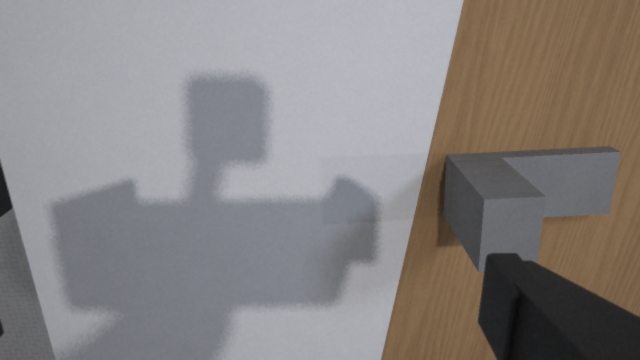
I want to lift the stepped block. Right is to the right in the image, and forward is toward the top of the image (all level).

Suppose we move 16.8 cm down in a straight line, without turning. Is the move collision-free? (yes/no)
yes
